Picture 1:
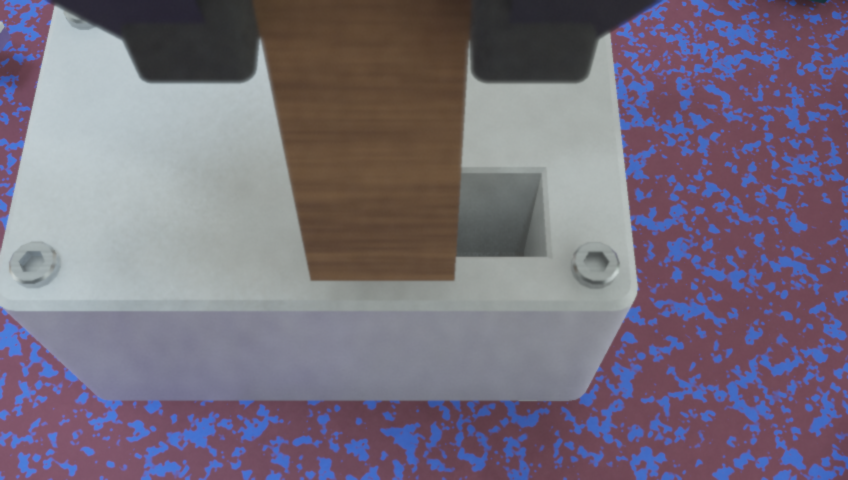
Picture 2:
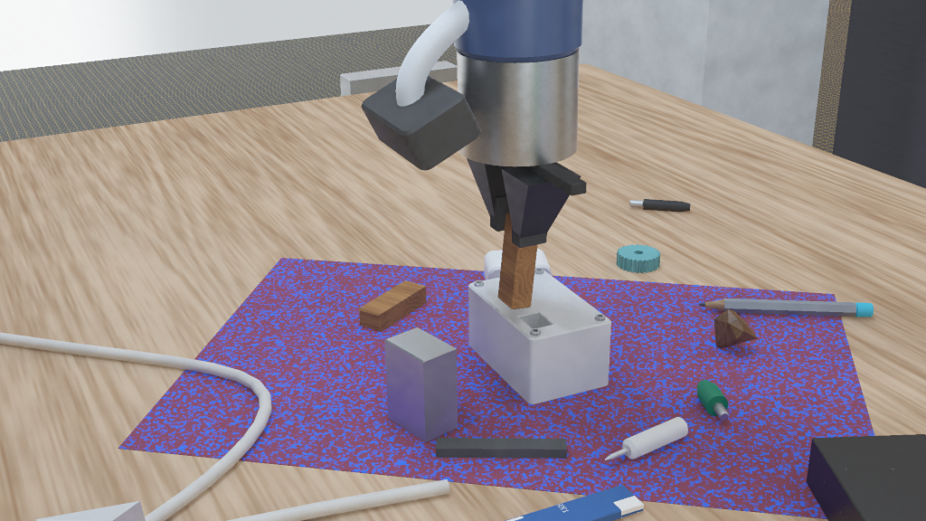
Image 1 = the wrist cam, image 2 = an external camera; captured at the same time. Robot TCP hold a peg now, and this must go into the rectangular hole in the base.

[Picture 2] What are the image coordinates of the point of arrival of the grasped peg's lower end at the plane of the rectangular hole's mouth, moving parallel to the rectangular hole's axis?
(513, 314)
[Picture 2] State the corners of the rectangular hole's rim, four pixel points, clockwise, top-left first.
(518, 316), (538, 311), (553, 324), (533, 328)
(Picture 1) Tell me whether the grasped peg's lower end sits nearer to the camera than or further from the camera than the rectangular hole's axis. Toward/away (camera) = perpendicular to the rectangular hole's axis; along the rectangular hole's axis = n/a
nearer
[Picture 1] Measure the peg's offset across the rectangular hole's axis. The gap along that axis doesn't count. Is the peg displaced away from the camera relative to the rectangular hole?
No
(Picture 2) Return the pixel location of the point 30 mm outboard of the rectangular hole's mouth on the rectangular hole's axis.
(536, 270)
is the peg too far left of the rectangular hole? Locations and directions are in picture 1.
yes
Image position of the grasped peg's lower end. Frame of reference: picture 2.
(514, 303)
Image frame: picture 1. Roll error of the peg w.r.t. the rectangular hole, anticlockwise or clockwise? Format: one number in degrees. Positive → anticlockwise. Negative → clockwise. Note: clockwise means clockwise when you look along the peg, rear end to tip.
0
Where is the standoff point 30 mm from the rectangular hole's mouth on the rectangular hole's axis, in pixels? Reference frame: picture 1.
(495, 74)
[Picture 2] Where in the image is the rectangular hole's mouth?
(535, 320)
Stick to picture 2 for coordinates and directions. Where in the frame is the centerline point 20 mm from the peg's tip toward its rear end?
(517, 270)
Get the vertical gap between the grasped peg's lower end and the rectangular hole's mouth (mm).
6.6
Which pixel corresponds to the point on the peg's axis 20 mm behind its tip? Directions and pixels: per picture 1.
(377, 138)
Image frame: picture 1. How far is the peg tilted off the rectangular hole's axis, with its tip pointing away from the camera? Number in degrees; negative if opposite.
-6
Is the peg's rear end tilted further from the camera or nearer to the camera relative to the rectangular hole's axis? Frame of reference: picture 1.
further
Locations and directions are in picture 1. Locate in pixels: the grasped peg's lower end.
(384, 240)
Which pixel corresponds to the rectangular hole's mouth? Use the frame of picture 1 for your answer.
(479, 211)
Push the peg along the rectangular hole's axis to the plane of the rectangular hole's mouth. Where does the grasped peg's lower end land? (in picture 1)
(385, 263)
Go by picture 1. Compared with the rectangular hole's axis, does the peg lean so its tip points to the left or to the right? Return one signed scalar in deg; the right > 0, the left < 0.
0
